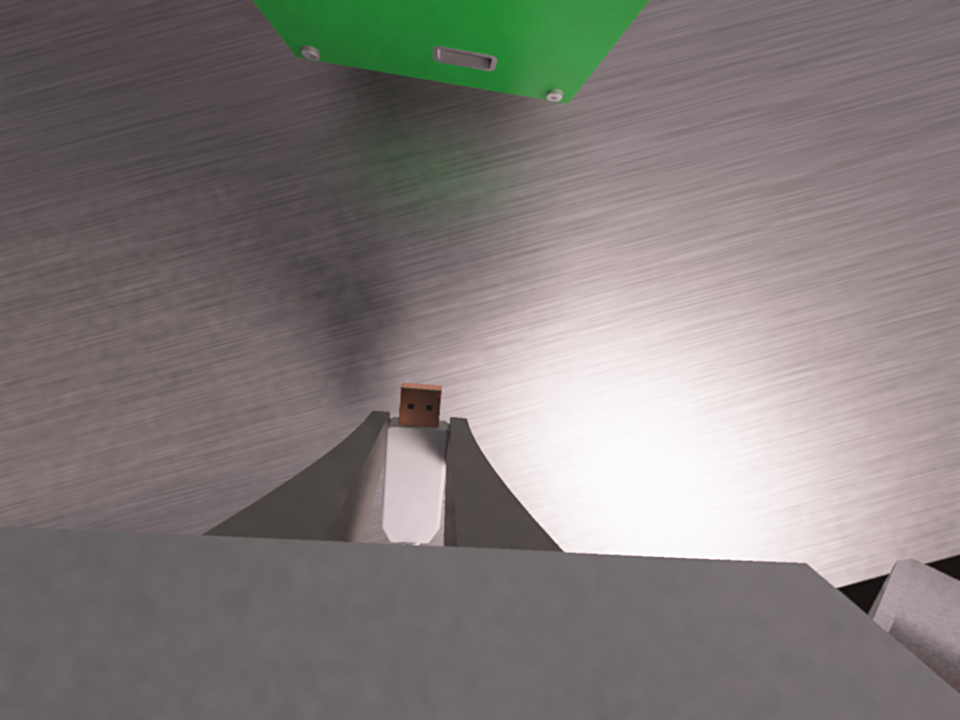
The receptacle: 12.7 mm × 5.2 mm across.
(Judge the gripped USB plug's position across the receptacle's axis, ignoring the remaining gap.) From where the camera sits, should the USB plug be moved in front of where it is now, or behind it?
in front

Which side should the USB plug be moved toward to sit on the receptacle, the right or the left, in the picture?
right

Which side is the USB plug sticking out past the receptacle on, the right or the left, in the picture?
left

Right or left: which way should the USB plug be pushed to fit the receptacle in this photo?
It should be pushed to the right.
